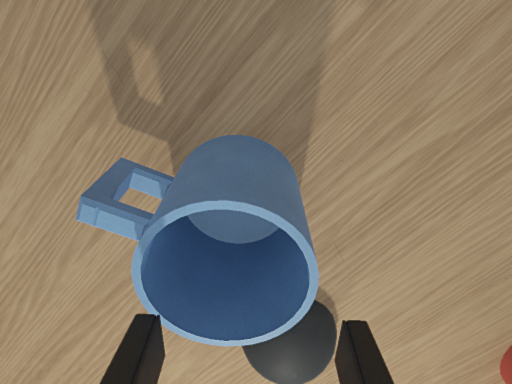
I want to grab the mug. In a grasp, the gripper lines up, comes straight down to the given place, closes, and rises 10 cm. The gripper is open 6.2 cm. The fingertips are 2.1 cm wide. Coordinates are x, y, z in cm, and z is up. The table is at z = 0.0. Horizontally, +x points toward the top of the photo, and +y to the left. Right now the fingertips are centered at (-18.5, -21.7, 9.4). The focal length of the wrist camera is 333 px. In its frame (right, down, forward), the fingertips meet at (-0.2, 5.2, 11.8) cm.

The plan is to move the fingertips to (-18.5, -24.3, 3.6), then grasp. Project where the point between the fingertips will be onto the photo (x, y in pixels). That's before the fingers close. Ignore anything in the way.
(303, 243)

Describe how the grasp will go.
It's held firmly, and lifts cleanly.

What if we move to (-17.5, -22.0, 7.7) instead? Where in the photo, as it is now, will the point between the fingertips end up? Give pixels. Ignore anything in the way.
(258, 283)

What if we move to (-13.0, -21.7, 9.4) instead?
(249, 200)

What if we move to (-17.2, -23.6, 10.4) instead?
(309, 337)

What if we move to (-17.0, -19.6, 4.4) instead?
(208, 225)

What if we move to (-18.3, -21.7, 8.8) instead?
(251, 318)
